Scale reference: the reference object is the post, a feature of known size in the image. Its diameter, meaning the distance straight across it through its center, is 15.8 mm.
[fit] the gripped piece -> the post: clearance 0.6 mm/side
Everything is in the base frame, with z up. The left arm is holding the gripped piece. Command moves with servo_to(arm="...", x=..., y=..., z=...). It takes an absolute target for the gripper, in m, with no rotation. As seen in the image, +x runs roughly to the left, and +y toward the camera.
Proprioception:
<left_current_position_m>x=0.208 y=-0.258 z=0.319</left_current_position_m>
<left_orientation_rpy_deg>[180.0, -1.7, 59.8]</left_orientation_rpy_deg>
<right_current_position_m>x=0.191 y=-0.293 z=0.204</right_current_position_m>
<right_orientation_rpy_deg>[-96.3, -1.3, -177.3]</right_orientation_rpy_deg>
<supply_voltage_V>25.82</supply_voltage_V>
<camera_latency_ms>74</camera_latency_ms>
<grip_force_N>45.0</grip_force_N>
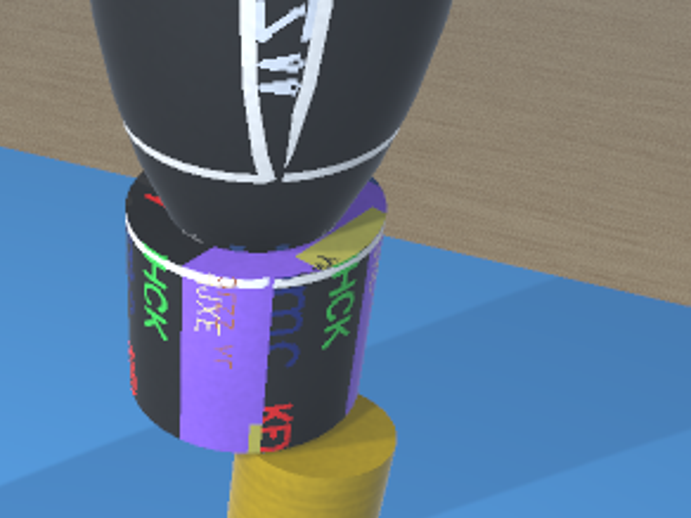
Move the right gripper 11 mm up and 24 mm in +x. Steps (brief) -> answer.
Now at x=0.191 y=-0.293 z=0.204
Move by x=0.024 y=0.000 z=0.011
x: 0.191 + 0.024 = 0.215
y: -0.293 + 0.000 = -0.293
z: 0.204 + 0.011 = 0.215
=> servo_to(arm="right", x=0.215, y=-0.293, z=0.215)

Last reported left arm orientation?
[180.0, -1.7, 59.8]
